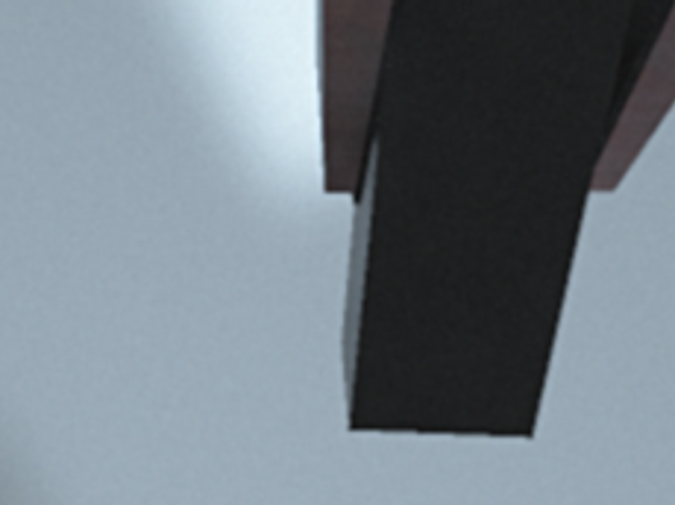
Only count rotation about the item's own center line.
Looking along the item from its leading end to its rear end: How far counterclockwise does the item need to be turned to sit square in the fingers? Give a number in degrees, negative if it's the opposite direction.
-5
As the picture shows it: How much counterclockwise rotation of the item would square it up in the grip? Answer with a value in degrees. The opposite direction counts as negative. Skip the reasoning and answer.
5
